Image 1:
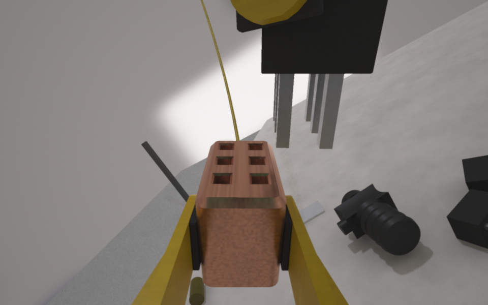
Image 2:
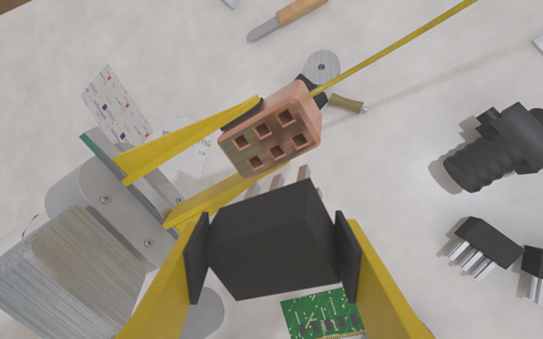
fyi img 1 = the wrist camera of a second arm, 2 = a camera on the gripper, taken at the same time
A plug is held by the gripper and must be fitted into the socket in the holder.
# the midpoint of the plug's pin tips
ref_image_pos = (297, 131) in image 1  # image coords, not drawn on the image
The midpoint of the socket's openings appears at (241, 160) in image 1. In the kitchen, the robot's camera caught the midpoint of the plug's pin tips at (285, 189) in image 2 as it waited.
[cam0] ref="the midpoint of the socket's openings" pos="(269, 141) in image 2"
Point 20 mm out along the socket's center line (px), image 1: (241, 105)
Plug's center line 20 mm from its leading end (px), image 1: (303, 68)
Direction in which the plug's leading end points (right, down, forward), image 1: [0.01, 0.91, 0.42]
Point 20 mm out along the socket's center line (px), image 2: (260, 162)
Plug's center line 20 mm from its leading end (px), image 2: (278, 218)
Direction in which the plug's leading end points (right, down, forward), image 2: [0.19, -0.47, 0.86]
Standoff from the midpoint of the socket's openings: 11.8 mm
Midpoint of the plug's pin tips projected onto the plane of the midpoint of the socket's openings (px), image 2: (288, 175)
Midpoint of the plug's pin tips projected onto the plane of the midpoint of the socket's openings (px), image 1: (294, 162)
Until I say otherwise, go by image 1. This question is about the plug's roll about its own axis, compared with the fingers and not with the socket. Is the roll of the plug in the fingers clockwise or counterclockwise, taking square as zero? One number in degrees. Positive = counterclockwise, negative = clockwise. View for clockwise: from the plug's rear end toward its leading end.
+27
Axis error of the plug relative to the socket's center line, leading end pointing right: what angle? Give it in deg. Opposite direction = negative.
+1
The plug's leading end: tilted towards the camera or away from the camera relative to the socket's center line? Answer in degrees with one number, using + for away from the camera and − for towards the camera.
0
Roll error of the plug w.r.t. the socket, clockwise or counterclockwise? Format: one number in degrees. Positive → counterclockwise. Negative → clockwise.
-5
